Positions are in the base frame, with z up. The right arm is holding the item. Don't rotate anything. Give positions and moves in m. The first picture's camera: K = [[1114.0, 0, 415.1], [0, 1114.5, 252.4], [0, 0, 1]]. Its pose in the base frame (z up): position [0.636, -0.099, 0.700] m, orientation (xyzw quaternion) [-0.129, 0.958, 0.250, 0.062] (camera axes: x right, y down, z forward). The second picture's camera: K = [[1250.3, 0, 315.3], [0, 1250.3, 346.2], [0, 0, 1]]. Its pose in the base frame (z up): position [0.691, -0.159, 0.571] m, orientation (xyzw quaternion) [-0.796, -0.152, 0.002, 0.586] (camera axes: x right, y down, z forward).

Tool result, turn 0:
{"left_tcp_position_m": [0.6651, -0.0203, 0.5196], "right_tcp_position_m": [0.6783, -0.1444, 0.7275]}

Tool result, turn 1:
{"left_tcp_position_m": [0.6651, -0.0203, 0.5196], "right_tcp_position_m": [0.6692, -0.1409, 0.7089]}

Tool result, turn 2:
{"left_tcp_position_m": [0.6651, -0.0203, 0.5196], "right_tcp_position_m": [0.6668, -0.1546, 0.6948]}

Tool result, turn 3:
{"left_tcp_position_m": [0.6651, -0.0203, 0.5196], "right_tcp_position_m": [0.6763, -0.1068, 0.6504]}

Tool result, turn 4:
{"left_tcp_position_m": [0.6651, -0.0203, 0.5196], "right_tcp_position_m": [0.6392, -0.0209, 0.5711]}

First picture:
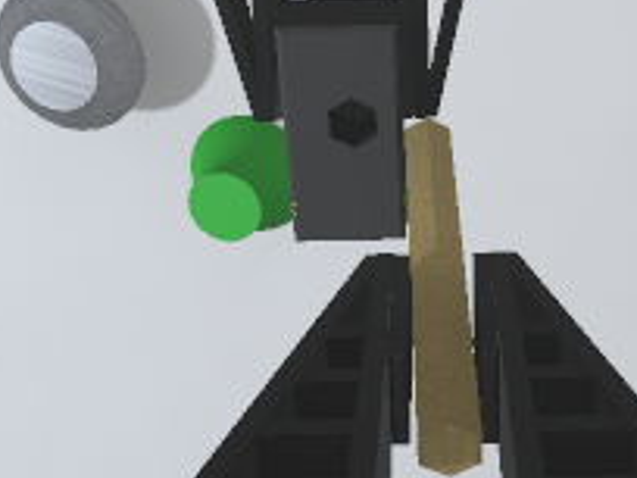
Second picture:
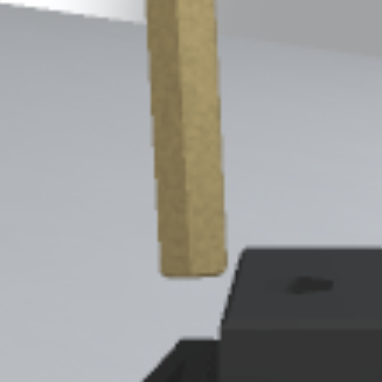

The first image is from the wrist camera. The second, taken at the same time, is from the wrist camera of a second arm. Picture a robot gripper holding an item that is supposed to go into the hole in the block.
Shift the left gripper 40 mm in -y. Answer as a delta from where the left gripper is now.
[0.0000, -0.0400, 0.0000]

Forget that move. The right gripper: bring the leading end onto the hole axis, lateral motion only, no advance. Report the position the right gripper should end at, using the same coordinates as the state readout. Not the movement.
[0.6515, -0.0206, 0.5733]
